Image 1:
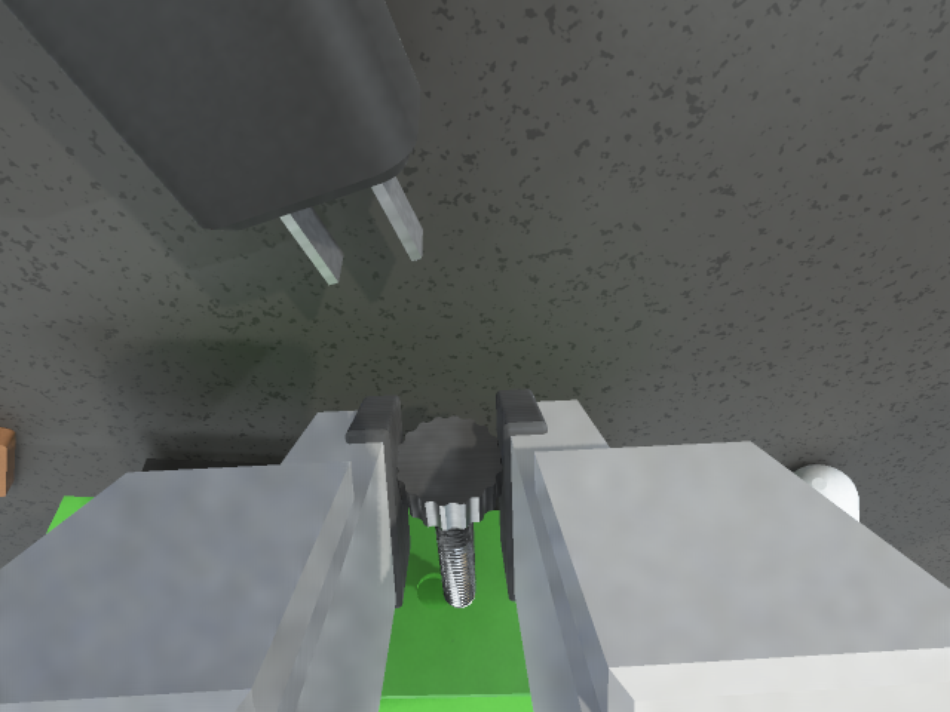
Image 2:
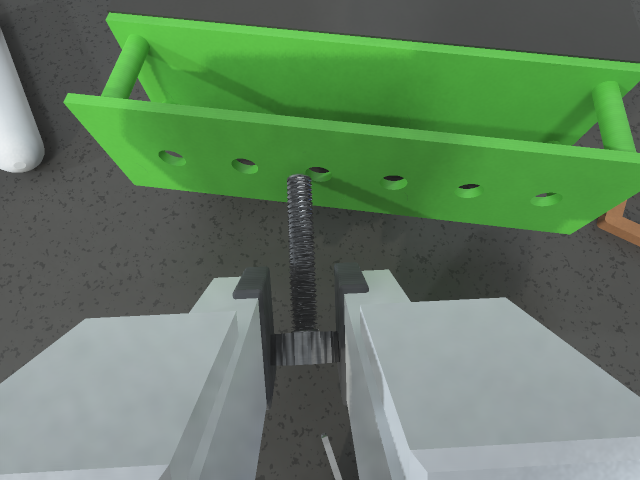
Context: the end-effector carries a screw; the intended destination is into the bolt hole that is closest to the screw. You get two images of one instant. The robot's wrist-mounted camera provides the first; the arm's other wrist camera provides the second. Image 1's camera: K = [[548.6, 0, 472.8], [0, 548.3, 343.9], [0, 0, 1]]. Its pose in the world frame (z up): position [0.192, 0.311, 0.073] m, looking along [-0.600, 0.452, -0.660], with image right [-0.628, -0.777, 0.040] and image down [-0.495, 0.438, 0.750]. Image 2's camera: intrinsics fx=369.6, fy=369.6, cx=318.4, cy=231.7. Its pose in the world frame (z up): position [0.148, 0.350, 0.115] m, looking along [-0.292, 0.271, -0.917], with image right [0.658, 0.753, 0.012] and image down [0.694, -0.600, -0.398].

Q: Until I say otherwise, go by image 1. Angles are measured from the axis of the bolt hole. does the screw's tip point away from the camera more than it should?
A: no
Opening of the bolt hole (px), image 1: (434, 590)
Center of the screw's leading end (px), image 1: (459, 592)
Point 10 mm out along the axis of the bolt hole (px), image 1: (440, 571)
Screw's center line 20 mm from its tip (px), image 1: (455, 537)
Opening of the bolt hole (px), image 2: (318, 174)
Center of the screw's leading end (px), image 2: (299, 178)
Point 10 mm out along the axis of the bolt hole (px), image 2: (313, 211)
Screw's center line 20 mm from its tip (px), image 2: (302, 261)
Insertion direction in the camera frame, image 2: [0.12, -0.91, 0.40]
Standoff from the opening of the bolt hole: 2.3 mm
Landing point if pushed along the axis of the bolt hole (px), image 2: (300, 170)
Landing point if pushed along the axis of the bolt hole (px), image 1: (458, 596)
